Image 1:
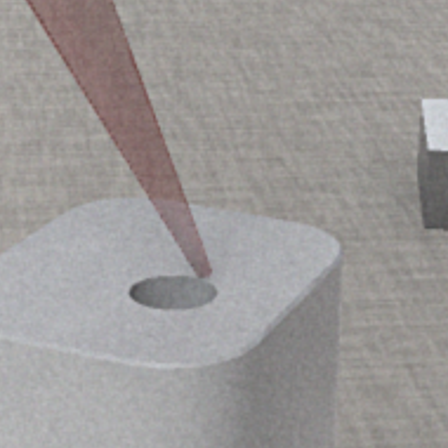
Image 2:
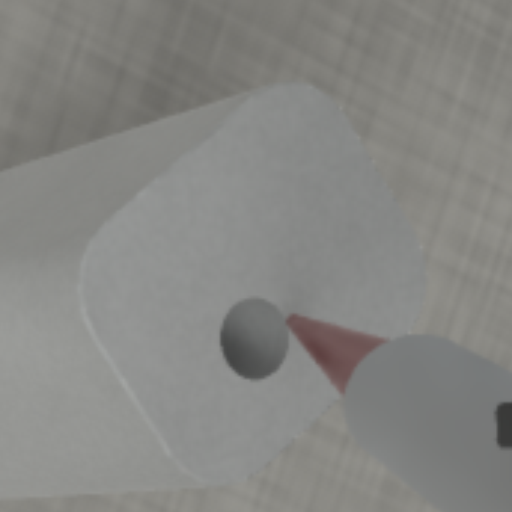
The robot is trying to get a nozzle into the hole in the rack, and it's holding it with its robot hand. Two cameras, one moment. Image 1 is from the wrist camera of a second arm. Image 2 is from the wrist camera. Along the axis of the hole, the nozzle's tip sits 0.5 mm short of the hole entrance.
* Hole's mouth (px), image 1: [173, 292]
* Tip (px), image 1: [204, 272]
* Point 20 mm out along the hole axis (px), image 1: [171, 45]
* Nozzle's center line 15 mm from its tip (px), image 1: [142, 146]
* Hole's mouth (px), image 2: [254, 338]
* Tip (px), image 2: [293, 321]
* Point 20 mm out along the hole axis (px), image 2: [432, 311]
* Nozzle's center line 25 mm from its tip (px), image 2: [360, 364]
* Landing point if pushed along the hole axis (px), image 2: [289, 322]
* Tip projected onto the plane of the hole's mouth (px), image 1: [204, 278]
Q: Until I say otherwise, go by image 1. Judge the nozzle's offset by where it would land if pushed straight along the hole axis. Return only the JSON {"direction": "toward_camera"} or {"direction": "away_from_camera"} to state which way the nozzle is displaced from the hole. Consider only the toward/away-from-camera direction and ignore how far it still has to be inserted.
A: {"direction": "away_from_camera"}
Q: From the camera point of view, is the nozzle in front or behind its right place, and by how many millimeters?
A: Behind, 3 mm
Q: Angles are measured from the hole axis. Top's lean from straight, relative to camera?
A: 27° toward the camera.
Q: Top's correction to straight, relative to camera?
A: 27° away from the camera.
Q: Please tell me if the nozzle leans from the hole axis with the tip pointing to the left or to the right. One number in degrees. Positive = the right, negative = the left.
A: 18
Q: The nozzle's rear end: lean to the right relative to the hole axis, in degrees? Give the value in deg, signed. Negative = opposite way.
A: -18
